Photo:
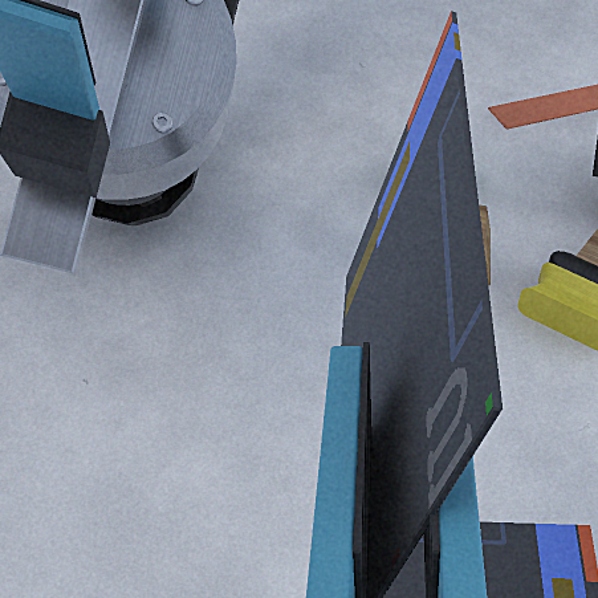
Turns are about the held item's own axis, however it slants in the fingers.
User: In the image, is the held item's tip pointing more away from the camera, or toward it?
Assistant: Away

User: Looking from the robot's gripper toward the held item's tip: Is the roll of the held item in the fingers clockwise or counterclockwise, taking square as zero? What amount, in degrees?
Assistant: 19.7° clockwise

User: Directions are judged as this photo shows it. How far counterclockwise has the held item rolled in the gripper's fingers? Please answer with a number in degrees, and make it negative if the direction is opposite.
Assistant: -19.7
